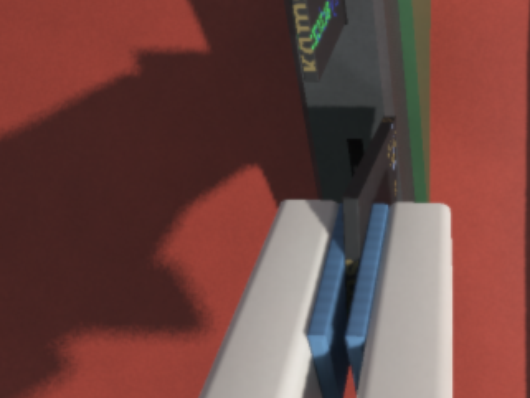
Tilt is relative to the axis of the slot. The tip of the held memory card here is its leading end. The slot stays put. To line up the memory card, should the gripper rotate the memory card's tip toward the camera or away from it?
Rotate the tip 13.8° toward the camera.

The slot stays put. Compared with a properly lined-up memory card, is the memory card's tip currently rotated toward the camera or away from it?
The tip is rotated 13.8° away from the camera.

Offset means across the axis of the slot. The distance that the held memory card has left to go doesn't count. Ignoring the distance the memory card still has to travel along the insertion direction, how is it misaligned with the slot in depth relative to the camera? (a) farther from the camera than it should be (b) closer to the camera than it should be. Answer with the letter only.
b

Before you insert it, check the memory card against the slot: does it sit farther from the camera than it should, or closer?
Closer

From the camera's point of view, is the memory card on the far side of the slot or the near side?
The near side

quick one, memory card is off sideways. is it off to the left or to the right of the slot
to the right

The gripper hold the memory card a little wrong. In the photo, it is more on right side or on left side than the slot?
Right side

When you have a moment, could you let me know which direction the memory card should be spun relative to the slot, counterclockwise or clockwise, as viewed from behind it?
Counterclockwise

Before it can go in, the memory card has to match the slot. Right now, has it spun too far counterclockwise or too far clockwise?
clockwise

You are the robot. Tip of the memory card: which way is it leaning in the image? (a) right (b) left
a

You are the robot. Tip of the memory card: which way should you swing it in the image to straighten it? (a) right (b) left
b

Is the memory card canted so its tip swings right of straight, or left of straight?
Right
